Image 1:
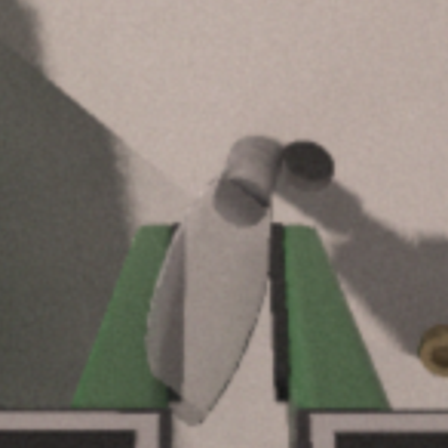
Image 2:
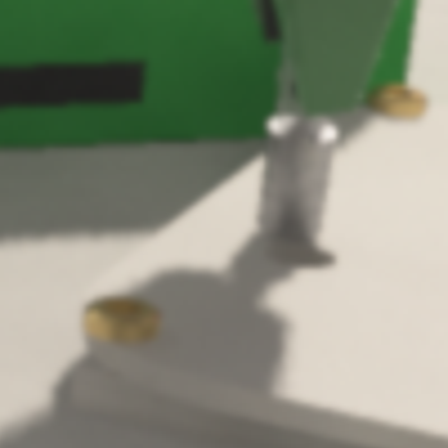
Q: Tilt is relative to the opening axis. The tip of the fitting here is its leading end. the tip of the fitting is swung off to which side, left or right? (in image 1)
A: left

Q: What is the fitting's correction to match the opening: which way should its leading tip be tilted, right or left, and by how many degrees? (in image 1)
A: Right, 3 degrees

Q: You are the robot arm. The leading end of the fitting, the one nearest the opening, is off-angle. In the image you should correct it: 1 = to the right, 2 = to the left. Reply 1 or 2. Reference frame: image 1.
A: 1

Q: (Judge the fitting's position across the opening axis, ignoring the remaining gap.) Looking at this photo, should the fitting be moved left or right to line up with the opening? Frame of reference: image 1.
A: It should be moved right.
